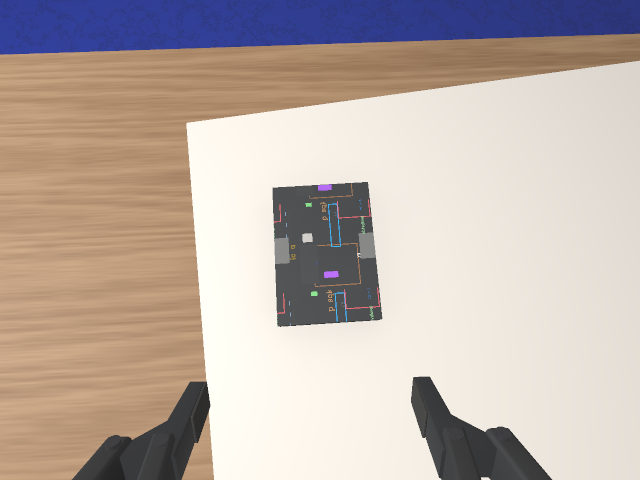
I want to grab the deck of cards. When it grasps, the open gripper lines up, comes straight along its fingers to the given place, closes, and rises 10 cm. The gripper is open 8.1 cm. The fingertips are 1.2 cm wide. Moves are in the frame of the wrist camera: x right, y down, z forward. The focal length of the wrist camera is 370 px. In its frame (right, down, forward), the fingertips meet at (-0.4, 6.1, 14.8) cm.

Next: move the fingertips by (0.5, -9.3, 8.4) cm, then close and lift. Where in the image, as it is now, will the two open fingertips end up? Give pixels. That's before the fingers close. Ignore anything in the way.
(257, 189) and (386, 186)

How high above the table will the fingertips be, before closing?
3.2 cm

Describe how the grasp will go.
The fingers miss it, and close on air.

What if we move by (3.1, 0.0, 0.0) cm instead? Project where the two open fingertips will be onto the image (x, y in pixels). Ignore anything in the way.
(287, 393) and (489, 389)

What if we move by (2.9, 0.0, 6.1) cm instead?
(292, 348) and (436, 345)

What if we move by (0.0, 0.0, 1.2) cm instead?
(217, 382) and (404, 378)
